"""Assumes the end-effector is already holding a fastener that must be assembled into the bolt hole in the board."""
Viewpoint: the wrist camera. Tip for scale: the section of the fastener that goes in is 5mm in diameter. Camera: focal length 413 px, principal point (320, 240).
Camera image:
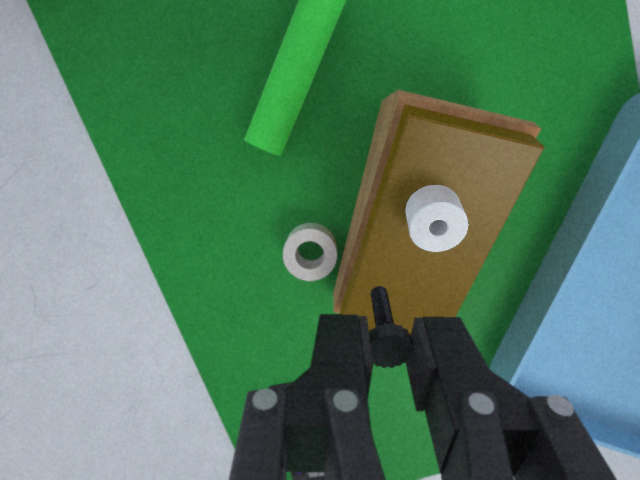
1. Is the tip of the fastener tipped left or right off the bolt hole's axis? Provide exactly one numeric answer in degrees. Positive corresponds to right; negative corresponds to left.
-4.7
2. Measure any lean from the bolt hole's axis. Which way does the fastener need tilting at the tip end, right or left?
Right
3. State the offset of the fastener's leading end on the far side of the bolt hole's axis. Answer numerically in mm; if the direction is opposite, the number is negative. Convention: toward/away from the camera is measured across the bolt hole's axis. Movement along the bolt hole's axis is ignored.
0.5
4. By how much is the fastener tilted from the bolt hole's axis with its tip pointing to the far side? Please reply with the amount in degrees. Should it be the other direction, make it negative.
-2.6
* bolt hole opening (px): (438, 228)
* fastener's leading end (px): (378, 292)
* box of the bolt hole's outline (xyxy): [429, 220, 447, 236]
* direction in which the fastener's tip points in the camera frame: [0.00, -0.55, 0.84]
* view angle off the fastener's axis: 41.1°
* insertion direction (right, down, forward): [0.09, -0.53, 0.85]
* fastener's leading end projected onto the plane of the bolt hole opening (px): (376, 239)
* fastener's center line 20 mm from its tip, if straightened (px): (381, 342)
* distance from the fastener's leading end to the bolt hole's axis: 21.4 mm
